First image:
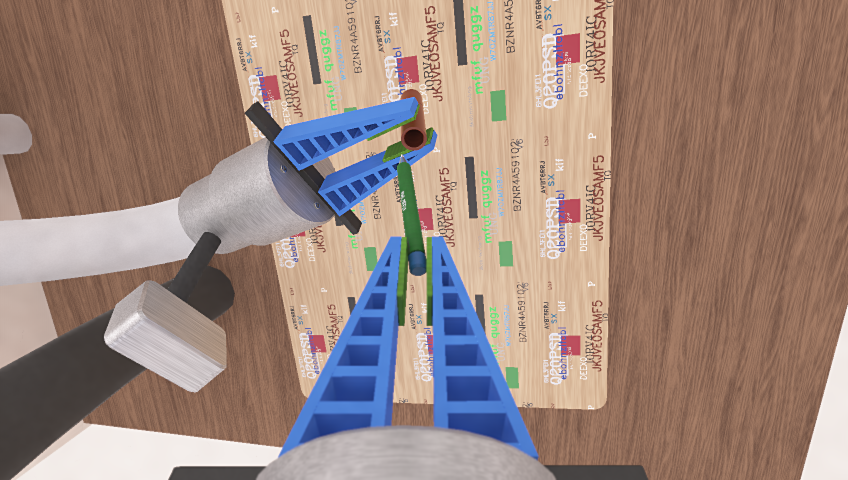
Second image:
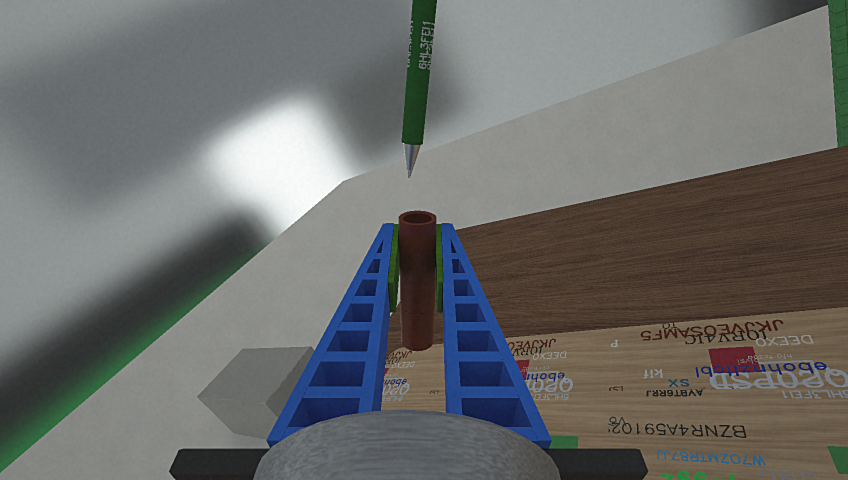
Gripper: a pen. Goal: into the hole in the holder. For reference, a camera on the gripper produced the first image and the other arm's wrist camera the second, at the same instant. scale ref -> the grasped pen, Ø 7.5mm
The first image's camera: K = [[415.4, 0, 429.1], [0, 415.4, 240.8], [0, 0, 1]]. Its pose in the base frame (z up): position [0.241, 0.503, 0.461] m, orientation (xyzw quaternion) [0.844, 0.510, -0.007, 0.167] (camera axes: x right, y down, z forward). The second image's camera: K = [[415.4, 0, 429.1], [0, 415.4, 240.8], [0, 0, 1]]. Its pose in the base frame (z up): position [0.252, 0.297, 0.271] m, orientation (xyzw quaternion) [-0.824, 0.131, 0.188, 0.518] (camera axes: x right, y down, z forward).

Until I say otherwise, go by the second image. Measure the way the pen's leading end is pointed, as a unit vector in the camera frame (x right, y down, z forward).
[-0.11, 0.91, 0.40]
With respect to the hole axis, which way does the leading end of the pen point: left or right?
left
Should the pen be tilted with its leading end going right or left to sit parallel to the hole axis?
right
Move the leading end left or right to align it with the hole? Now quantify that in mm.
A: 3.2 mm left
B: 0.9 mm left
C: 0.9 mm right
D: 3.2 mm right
D
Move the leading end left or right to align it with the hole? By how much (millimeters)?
right, 3.2 mm
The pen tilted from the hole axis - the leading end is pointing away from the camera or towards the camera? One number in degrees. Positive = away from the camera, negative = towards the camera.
-1
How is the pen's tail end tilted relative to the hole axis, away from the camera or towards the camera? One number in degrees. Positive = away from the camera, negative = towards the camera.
1
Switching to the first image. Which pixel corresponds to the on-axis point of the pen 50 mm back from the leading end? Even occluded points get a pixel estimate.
(410, 213)
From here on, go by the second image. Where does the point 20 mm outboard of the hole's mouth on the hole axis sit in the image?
(417, 168)
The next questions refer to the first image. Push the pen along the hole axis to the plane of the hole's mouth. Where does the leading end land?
(401, 140)
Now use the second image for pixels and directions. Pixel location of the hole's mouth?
(417, 217)
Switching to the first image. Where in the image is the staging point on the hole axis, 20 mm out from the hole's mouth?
(415, 155)
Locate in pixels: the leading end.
(401, 155)
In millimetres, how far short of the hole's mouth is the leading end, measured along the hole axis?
18.2 mm
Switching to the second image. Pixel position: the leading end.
(409, 177)
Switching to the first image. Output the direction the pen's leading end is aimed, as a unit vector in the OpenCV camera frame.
[-0.13, -0.69, 0.72]
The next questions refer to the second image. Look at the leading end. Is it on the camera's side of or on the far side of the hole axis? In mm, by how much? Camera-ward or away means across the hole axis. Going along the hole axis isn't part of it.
camera's side, 6.4 mm
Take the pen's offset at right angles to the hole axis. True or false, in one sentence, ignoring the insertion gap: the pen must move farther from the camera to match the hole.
True, it must move farther from the camera.
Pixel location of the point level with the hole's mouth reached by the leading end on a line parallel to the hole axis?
(409, 223)
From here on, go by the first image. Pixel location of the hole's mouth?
(413, 139)
